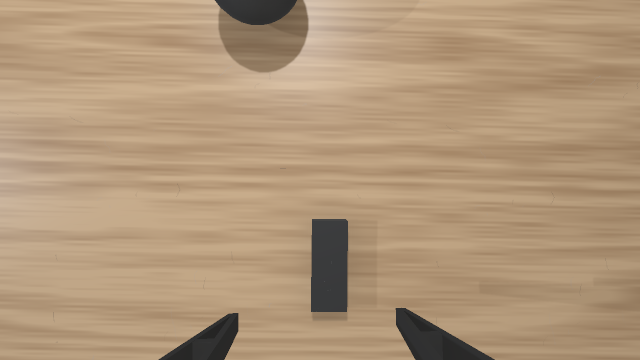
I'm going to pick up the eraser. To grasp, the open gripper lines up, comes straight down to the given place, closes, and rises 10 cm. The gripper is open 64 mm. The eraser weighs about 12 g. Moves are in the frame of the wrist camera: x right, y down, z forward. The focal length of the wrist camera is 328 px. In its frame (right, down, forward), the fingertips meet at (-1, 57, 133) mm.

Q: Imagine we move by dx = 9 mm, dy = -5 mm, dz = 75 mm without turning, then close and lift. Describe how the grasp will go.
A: It's held firmly, and lifts cleanly.
